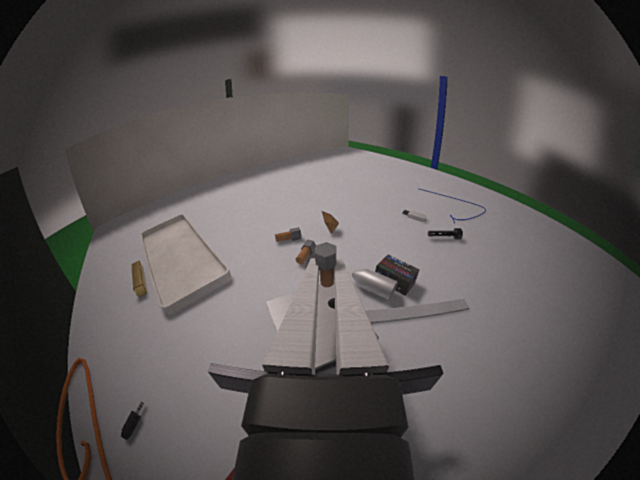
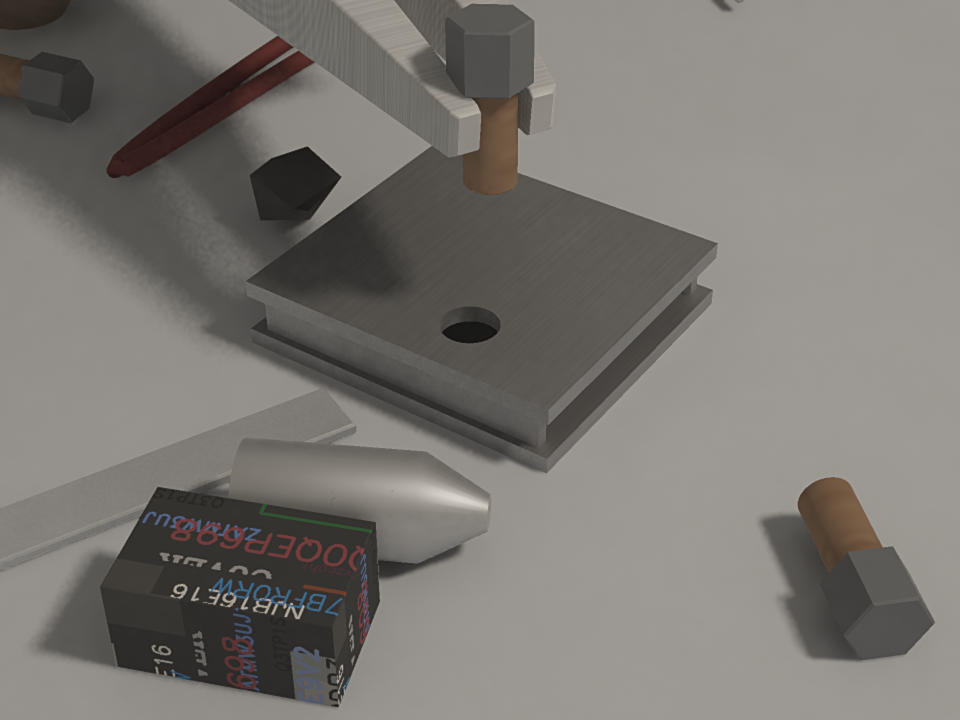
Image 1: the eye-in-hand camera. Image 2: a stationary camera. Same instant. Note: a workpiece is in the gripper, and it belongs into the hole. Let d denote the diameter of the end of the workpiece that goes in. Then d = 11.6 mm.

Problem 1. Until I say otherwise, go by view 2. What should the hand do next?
Swing the workpiece's rear end 4° toward the viewer, pivoting on its bottom. Move the workpiece 4.5 mm to the left and 7.1 mm toward the viewer. Then guide it straight in.
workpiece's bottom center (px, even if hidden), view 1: [327, 282]
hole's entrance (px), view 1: [334, 303]
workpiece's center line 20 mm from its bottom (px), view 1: [326, 265]
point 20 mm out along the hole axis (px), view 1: [335, 288]
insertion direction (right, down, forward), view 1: [0.02, 0.83, 0.56]
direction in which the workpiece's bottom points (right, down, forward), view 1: [0.05, 0.78, 0.62]
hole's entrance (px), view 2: [469, 324]
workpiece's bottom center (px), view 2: [490, 183]
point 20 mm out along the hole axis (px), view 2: [469, 249]
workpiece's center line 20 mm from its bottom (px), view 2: [490, 96]
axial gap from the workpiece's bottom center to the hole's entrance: 31.9 mm
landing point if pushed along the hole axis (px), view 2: [490, 305]
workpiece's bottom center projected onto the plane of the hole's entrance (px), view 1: [327, 306]

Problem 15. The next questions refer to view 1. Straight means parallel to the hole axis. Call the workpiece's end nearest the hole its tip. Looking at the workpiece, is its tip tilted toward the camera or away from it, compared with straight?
away

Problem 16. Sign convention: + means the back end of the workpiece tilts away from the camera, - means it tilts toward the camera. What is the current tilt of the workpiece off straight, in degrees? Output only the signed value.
-4
